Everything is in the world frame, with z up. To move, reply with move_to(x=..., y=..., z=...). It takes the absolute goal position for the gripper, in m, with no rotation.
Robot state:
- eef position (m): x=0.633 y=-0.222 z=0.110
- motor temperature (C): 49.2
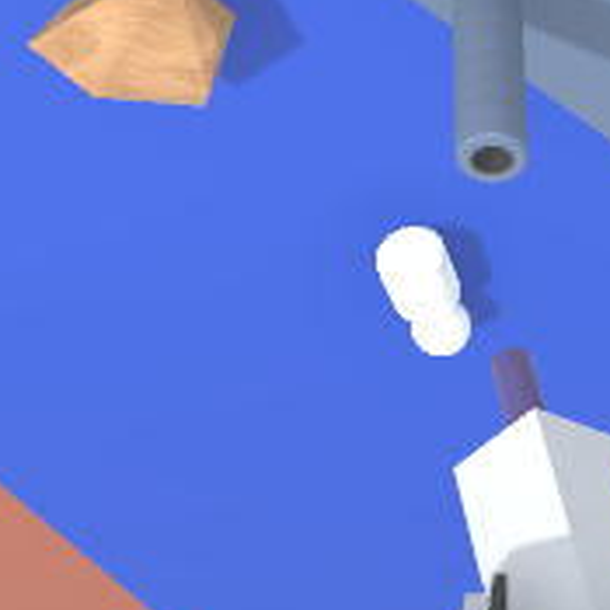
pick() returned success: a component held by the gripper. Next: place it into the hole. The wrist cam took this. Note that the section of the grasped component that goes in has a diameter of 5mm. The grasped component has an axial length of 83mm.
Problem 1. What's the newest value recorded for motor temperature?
49.2 C
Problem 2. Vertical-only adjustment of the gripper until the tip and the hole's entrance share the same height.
move_to(x=0.633, y=-0.222, z=0.081)
